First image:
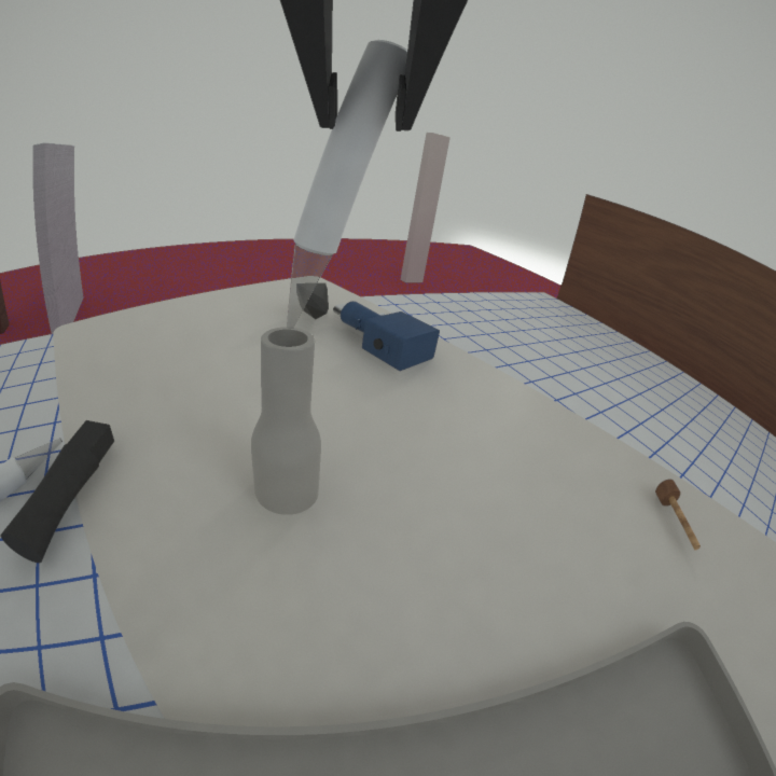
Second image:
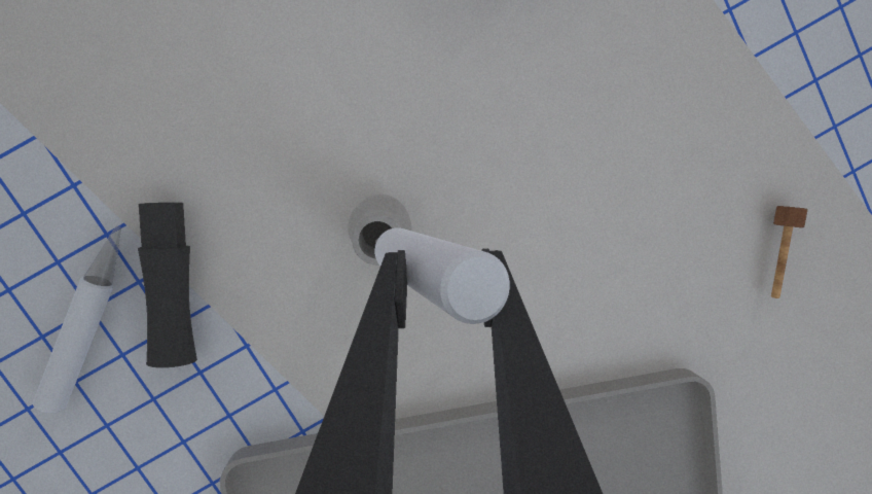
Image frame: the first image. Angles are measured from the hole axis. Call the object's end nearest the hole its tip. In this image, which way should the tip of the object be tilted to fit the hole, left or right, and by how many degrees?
Right, 12.2 degrees

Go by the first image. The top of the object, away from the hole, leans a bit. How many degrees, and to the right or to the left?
12.2° to the right
